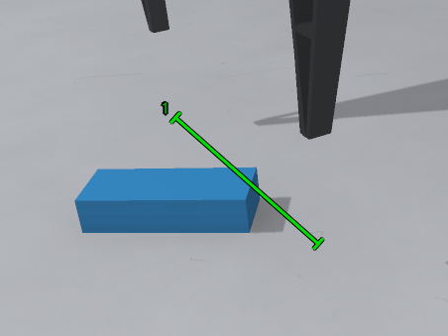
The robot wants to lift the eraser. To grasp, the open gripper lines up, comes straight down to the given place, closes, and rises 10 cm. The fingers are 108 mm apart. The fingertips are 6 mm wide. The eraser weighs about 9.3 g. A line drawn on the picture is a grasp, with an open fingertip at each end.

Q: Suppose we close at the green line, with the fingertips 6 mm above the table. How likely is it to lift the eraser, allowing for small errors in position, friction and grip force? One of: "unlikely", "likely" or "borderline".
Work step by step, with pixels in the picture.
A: Open fingertips: (175, 117) and (318, 243)
Way in: clear.
The fingers overlap it by 6 mm from their tips.
They meet a corner or a slope.
That's too steep for friction to hold.
Answer: unlikely
